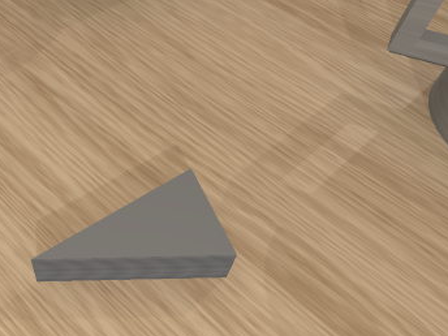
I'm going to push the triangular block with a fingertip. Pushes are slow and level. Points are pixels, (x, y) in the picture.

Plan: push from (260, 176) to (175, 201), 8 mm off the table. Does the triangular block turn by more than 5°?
Yes
